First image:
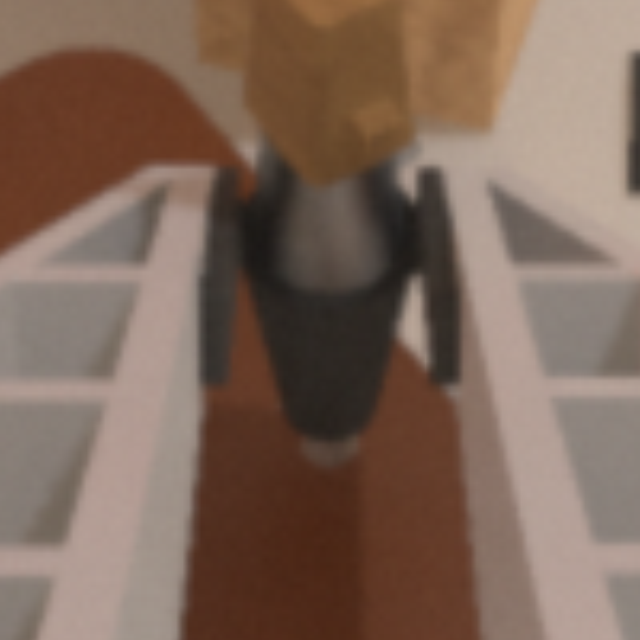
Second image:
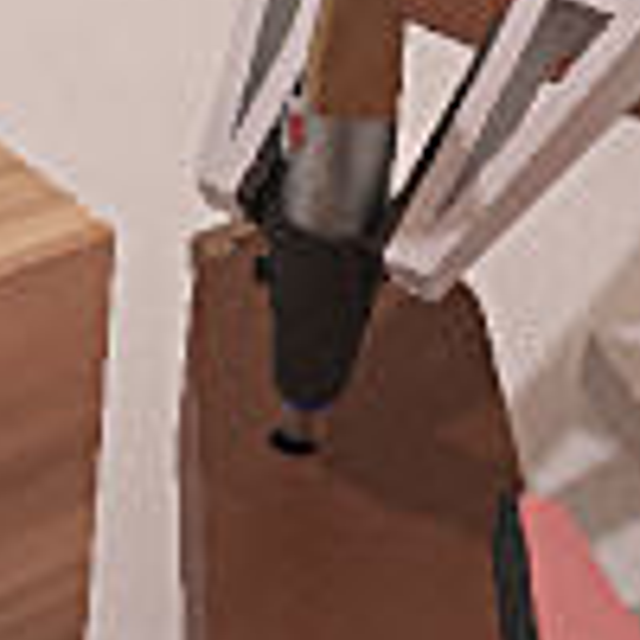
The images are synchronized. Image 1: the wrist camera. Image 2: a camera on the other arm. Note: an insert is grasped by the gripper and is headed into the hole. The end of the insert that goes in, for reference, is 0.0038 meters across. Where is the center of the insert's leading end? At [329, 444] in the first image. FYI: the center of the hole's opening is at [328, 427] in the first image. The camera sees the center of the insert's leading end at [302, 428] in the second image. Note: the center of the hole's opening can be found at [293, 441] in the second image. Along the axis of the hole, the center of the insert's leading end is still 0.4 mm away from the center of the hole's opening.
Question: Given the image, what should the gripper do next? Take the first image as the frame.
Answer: Shift the insert 2 mm away from the camera. Then push it straight in.
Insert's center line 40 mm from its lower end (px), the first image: [328, 64]
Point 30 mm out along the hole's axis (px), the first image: [327, 156]
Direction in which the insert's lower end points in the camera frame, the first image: [-0.03, 0.61, 0.79]
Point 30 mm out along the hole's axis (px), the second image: [334, 159]
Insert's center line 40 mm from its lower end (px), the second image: [358, 41]
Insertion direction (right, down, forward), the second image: [-0.05, 0.77, 0.63]
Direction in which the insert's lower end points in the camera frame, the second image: [-0.05, 0.77, 0.63]
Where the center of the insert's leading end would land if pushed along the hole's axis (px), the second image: [301, 431]
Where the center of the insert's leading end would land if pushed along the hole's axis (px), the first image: [329, 447]
